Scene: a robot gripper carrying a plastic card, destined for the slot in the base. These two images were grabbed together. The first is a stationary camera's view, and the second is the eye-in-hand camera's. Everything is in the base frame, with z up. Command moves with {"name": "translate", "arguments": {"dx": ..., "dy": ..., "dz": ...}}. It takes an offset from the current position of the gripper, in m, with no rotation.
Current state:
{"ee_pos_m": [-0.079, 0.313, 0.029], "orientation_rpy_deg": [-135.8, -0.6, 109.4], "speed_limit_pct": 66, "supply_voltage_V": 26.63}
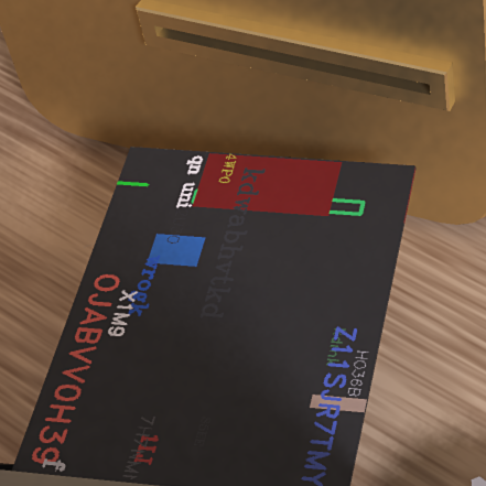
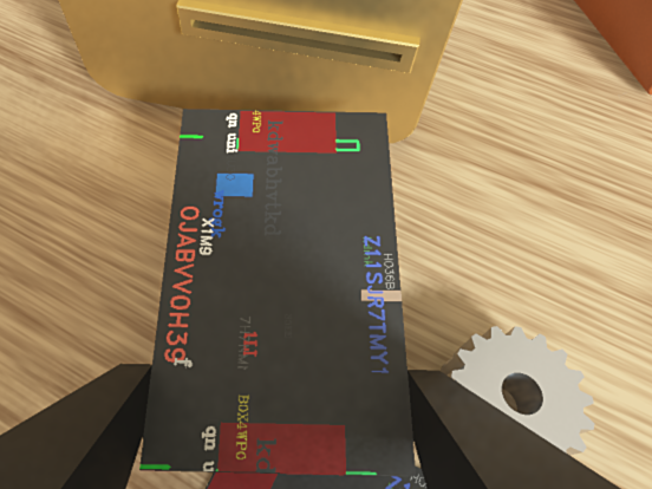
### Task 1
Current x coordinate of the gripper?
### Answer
-0.079 m
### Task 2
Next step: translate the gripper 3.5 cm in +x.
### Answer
{"name": "translate", "arguments": {"dx": 0.035, "dy": 0.000, "dz": 0.000}}
